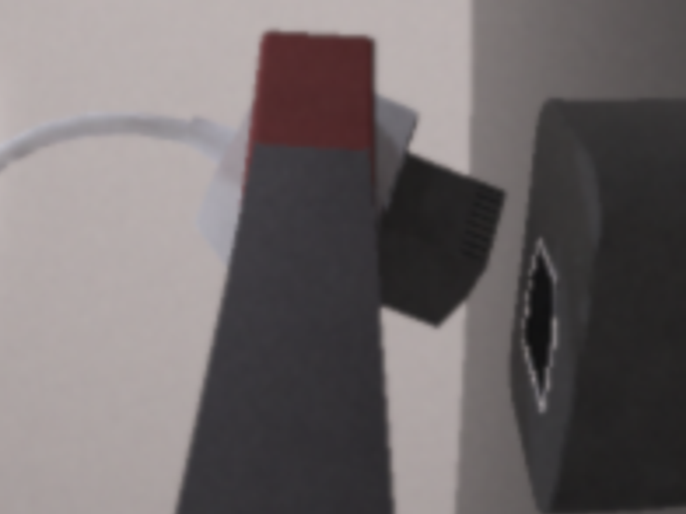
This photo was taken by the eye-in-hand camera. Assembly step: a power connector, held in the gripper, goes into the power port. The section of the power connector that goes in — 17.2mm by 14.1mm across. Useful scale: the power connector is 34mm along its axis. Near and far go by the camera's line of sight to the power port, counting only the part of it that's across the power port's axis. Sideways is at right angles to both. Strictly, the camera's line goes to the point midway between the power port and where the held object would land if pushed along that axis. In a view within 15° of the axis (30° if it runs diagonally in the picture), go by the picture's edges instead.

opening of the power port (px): x=540, y=317
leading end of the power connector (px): x=476, y=253
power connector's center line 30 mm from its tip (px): x=260, y=162
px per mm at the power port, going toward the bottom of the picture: 8.2
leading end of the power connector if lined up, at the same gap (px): x=483, y=317
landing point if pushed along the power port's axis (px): x=527, y=254
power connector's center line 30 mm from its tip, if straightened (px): x=240, y=239
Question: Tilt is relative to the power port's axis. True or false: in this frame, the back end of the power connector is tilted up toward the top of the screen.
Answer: True
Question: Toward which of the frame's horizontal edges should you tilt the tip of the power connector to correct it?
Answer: Toward the top edge
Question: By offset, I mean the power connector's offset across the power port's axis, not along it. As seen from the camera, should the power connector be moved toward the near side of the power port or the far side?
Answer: near
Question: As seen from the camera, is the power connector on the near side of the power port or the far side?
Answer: far
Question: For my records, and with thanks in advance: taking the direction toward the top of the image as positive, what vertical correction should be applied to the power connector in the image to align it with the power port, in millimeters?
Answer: -8 mm
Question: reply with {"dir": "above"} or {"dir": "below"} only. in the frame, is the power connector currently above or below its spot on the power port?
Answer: {"dir": "above"}
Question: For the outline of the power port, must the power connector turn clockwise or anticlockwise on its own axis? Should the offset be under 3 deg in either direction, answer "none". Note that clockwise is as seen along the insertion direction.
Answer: anticlockwise
